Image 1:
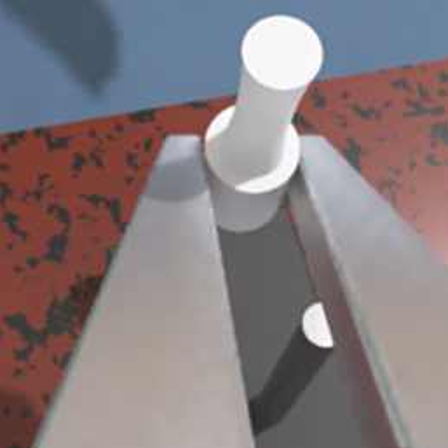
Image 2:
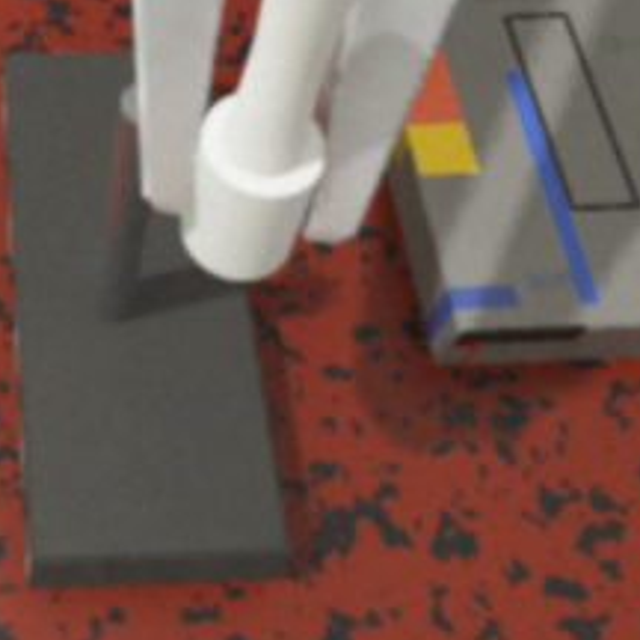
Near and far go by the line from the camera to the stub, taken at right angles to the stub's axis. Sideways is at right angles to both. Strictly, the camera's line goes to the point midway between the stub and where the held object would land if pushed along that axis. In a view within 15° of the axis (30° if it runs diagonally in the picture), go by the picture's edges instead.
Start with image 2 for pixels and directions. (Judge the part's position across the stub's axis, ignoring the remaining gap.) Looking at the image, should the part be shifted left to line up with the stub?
Yes
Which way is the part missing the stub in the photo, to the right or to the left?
It's missing it to the right.
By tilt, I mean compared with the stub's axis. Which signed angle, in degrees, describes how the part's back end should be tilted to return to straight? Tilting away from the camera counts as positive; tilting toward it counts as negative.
-3°
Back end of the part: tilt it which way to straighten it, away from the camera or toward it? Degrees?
Toward the camera, 3°
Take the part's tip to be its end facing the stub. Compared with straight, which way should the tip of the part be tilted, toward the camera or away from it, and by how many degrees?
Away from the camera, 3°
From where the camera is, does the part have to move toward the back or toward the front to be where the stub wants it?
back
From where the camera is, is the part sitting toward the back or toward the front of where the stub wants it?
front
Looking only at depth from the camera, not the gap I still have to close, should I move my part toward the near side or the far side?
Toward the far side.
